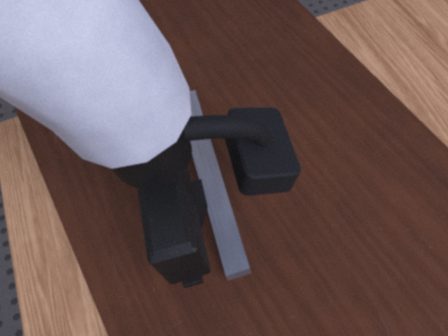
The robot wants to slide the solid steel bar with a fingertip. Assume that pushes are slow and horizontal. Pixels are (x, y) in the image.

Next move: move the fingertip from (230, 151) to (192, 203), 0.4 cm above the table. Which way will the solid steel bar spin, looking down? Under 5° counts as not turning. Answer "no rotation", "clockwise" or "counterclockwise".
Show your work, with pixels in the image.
In the image, it goes mostly down.
The center of mass is at (209, 175).
The push's line passes through the center of mass.
Pushing down, through the center of mass, slides it with almost no turn.
Answer: no rotation
